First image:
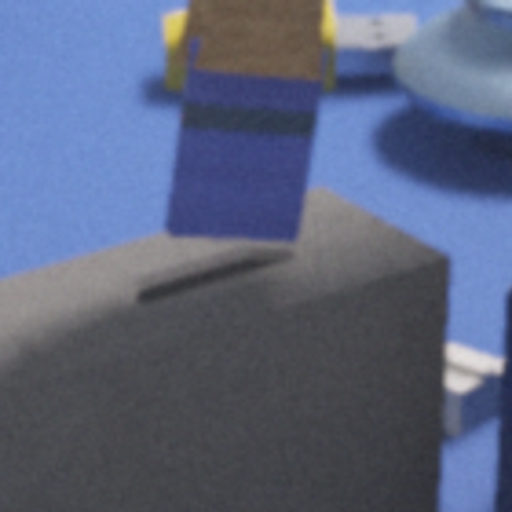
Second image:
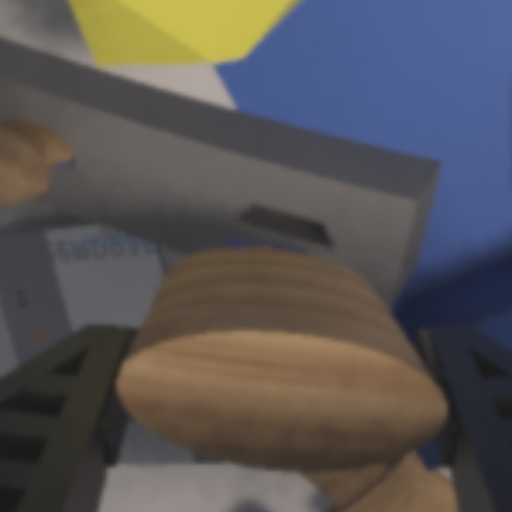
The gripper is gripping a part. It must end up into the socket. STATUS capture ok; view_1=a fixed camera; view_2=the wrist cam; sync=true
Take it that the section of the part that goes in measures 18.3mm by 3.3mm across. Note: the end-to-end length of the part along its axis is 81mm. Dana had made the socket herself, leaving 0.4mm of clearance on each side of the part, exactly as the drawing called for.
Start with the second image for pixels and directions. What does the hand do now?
Tilt the part's tail end 19.1° left and 6.7° down in the image, pivoting on its tip. Twist it 5.4° clockwise, as seen from its tail end. Move the part 1.3 mm right and 4.1 mm up in the image. Then slide it straight in.
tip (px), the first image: [223, 237]
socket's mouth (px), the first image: [203, 271]
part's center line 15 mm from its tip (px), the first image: [245, 90]
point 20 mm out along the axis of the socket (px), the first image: [203, 90]
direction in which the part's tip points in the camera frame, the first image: [-0.11, 0.95, 0.29]
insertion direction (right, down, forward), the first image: [0.07, 0.82, 0.56]
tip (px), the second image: [266, 252]
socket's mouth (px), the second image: [282, 225]
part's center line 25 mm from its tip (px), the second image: [269, 282]
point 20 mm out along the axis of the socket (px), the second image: [246, 255]
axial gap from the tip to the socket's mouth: 5.5 mm
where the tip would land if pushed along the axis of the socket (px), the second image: [275, 244]
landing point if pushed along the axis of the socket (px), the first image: [223, 286]
